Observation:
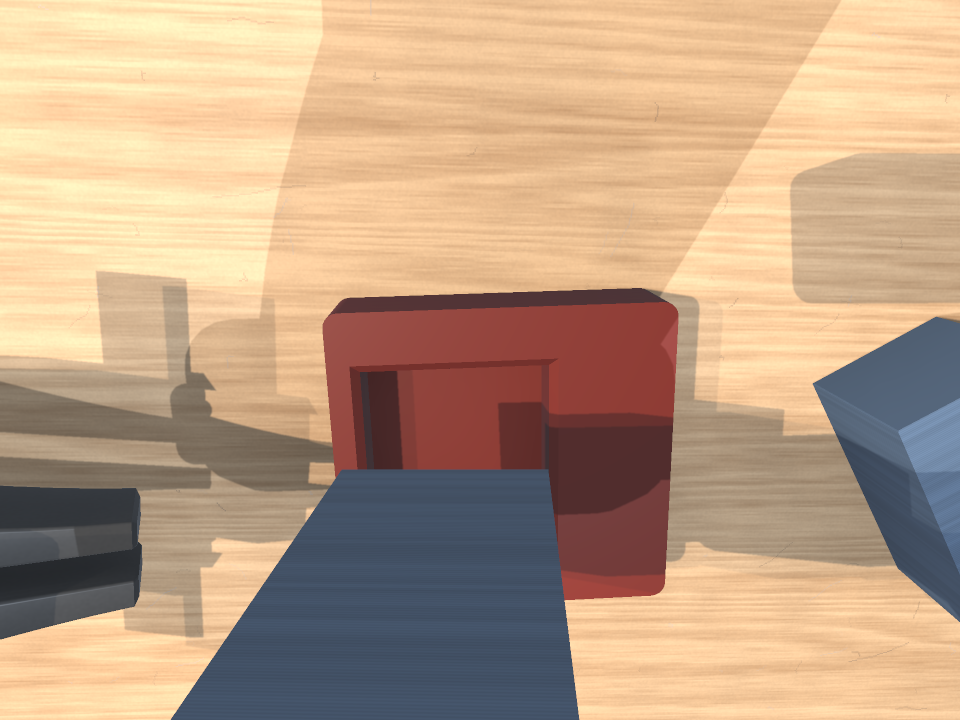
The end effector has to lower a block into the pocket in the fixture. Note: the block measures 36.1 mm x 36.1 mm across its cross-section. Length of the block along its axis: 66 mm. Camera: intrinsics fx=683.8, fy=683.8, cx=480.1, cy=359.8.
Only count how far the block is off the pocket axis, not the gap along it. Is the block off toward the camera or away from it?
away
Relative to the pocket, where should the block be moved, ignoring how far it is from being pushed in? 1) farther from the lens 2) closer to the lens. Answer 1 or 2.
2
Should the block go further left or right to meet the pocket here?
right
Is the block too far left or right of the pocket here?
left
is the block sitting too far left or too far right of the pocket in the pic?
too far left
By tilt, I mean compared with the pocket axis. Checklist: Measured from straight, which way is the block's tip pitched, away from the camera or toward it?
The tip is pitched 3° away from the camera.
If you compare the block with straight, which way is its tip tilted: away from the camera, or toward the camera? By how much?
Away from the camera, 3 degrees
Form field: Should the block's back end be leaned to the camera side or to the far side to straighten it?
The back end should be leaned 3° to the far side.
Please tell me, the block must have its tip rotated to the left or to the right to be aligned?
To the left.
